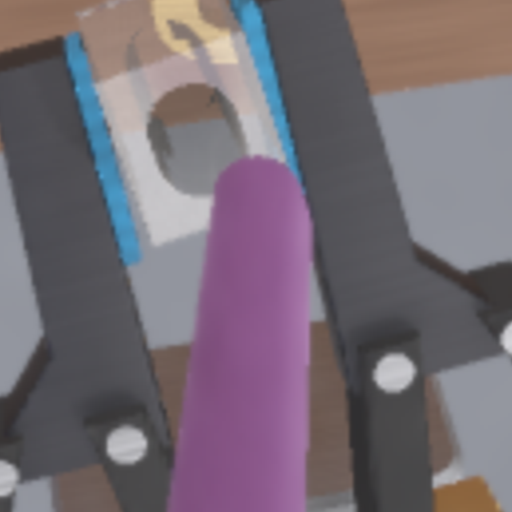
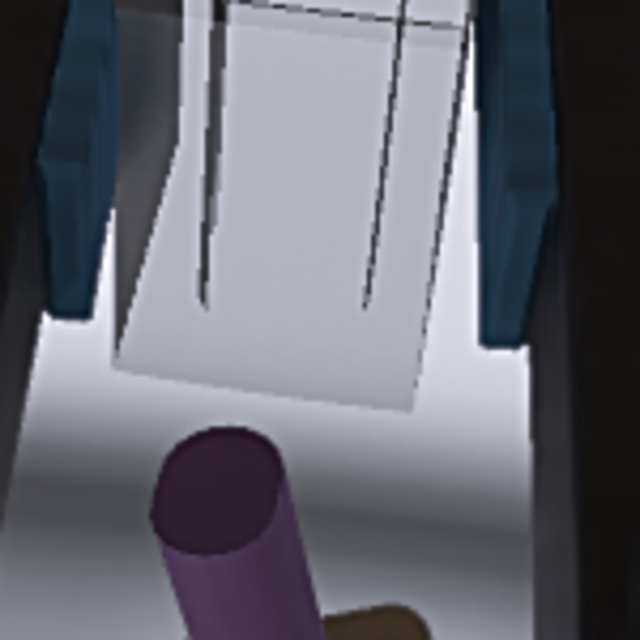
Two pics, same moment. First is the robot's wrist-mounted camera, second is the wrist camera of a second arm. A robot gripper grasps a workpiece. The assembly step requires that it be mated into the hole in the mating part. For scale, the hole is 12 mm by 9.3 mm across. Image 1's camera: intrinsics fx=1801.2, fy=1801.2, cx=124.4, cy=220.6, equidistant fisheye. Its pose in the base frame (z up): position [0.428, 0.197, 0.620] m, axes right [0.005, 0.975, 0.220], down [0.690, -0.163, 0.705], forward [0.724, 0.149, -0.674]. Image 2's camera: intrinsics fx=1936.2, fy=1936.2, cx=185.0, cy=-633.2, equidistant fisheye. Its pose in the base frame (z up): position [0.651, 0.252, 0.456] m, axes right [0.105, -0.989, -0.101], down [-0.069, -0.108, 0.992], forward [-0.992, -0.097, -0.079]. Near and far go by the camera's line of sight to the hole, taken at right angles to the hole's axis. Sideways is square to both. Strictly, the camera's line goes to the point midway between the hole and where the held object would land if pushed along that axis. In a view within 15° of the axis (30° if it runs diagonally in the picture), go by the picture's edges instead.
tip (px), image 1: [262, 210]
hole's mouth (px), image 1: [197, 140]
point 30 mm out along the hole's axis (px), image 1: [242, 255]
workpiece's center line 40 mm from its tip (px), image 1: [243, 448]
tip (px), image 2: [216, 489]
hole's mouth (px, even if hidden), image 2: [287, 269]
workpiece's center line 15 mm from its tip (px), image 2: [252, 615]
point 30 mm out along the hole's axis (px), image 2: [260, 564]
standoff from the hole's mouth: 0.021 m
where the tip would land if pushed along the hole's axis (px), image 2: [231, 266]
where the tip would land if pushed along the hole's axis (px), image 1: [228, 133]

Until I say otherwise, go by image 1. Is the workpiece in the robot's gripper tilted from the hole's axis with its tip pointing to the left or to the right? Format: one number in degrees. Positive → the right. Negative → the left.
11.3

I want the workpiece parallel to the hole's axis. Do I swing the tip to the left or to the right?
left

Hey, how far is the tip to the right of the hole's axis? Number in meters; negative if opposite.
0.003

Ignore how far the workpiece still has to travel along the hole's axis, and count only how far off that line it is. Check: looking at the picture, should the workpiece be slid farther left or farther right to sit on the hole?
Farther left
